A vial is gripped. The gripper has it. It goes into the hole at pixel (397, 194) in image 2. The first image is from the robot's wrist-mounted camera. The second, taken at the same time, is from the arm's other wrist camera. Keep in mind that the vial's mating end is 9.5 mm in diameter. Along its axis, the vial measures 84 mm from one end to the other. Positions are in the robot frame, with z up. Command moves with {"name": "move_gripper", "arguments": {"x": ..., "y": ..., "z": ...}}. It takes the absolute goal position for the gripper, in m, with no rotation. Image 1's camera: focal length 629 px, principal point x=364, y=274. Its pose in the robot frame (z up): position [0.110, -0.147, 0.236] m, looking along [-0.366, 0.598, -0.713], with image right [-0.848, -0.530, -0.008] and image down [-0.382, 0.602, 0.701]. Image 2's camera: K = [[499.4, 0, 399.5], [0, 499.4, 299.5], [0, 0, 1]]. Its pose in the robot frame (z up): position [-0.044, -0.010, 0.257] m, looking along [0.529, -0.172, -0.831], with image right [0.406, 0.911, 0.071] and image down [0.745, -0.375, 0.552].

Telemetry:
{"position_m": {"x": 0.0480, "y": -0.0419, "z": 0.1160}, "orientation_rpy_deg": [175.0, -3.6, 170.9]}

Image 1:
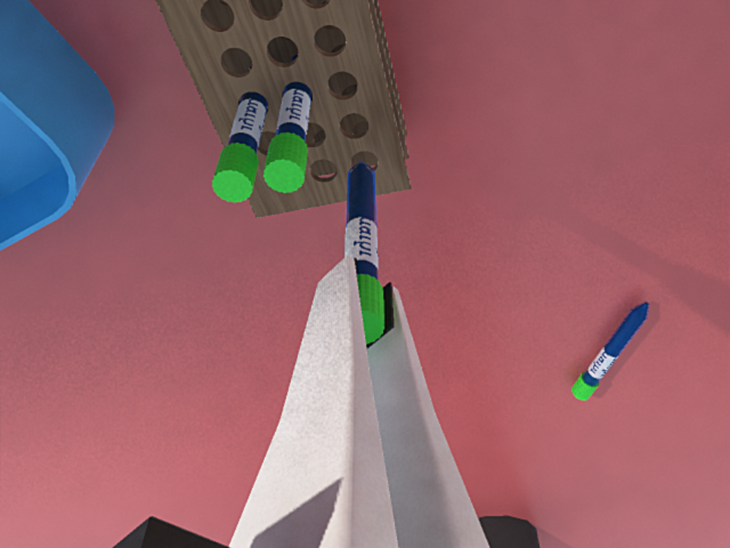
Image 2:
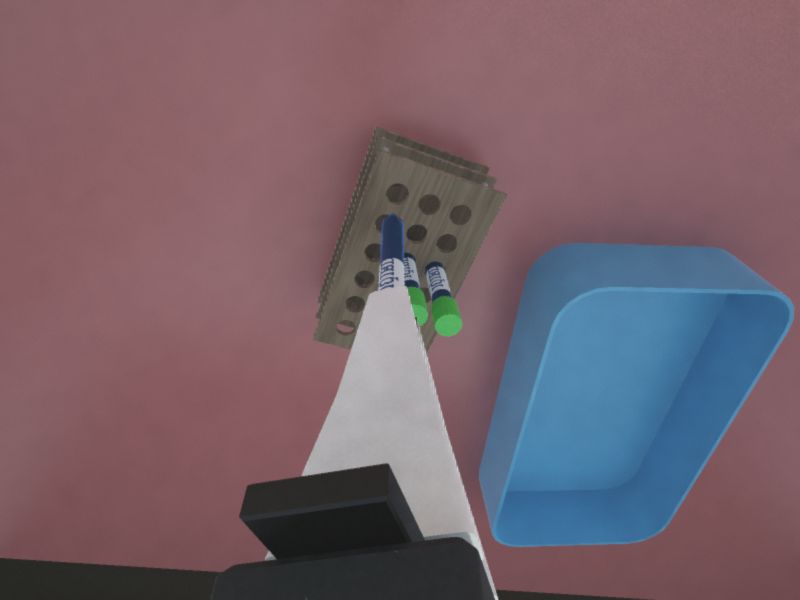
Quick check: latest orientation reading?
[175.0, -3.6, 170.9]

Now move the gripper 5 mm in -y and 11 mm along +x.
{"name": "move_gripper", "arguments": {"x": 0.0590, "y": -0.0469, "z": 0.1160}}
